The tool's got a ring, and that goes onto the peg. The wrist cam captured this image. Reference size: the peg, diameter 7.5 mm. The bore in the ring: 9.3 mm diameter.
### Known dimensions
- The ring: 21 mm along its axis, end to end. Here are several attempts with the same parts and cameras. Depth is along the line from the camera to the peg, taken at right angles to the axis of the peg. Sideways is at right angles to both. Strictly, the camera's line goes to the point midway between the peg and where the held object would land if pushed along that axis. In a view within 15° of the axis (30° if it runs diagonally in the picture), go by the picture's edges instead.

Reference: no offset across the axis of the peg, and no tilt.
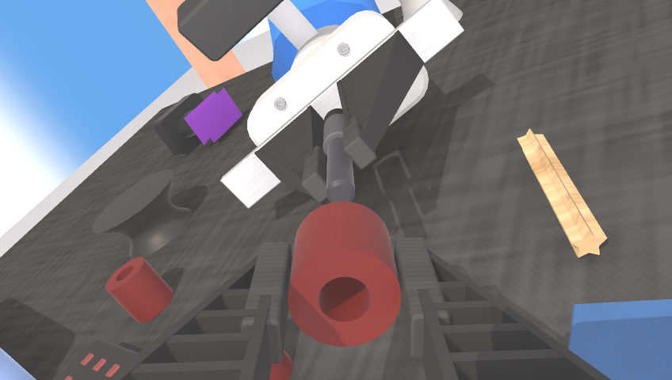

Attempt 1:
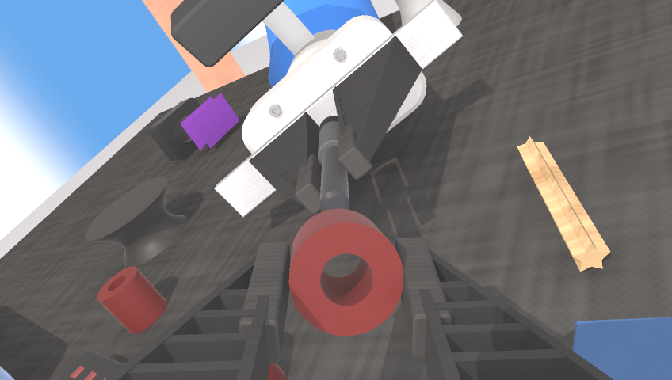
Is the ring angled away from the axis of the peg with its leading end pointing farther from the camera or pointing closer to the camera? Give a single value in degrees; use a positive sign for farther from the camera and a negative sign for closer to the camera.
17
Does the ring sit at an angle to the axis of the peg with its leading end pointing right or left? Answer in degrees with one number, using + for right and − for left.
-3
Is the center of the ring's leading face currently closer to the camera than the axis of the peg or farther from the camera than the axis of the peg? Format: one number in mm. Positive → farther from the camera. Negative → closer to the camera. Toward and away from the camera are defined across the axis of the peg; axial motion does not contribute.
1.5

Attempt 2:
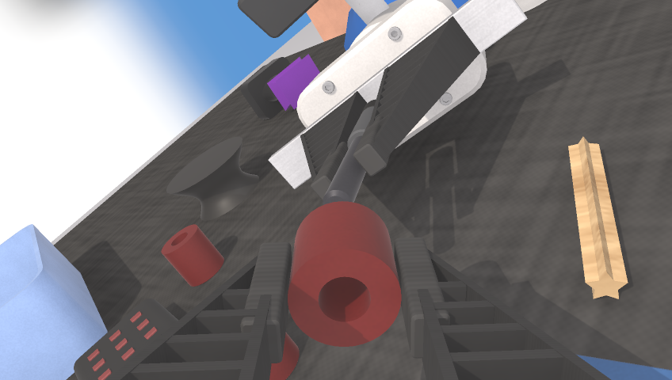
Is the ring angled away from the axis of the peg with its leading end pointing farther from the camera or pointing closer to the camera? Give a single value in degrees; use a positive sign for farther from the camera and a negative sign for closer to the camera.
9
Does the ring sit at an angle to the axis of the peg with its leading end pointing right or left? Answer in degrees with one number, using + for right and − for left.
-10
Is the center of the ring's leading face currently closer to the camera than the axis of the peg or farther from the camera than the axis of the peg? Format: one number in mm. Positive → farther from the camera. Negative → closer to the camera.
-4.5

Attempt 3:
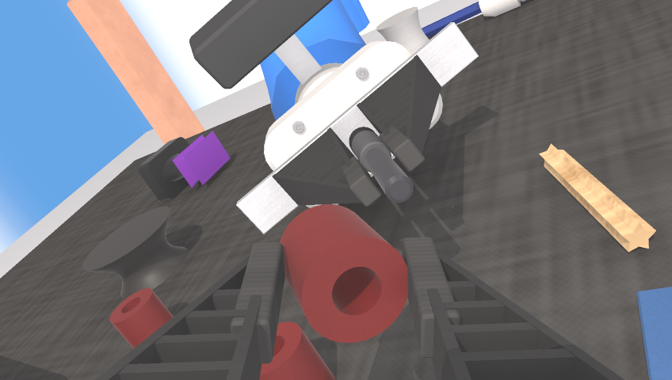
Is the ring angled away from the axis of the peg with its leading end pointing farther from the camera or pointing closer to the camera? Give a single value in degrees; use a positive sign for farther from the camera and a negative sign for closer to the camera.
-5
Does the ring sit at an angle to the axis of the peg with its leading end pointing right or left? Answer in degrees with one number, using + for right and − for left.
-11

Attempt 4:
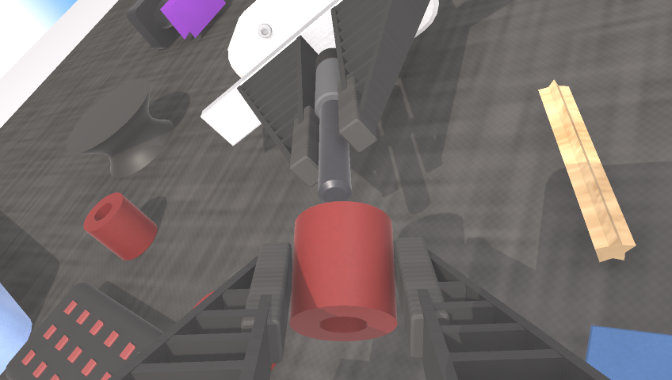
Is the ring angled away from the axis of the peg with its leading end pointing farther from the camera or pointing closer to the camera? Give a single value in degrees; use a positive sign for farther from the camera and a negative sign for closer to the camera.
-22
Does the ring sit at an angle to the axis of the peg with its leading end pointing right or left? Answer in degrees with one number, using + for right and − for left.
2
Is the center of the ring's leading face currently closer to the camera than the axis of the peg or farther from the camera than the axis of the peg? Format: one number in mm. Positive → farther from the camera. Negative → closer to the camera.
0.1

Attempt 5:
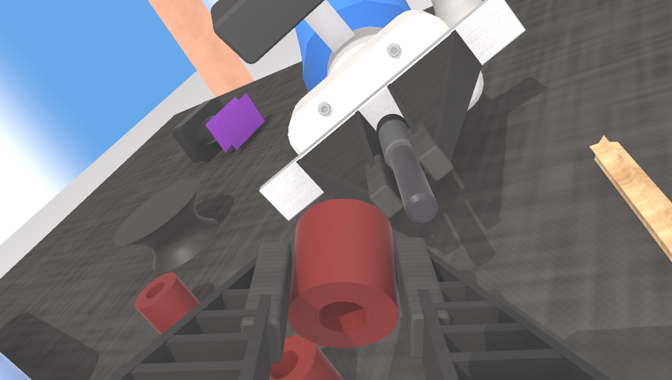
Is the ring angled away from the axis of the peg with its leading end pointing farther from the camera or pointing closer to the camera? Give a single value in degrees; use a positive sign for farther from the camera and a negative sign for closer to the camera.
-20
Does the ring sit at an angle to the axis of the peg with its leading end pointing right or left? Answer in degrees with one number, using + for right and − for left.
6

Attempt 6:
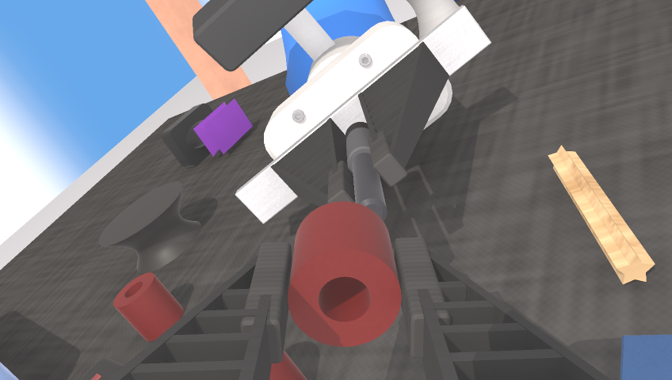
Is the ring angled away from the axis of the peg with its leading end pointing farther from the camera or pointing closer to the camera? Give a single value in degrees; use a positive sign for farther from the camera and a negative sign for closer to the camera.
-1
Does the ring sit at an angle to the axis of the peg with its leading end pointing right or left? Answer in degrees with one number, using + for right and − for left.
0
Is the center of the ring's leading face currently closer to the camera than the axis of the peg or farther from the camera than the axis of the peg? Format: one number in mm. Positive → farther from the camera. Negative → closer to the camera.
-1.4

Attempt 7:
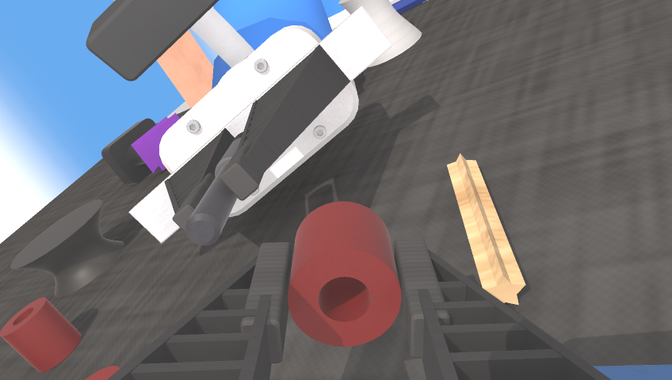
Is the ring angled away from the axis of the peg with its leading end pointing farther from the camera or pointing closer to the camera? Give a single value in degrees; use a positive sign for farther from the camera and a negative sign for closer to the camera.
-3
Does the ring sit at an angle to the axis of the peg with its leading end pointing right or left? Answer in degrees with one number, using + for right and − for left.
-1
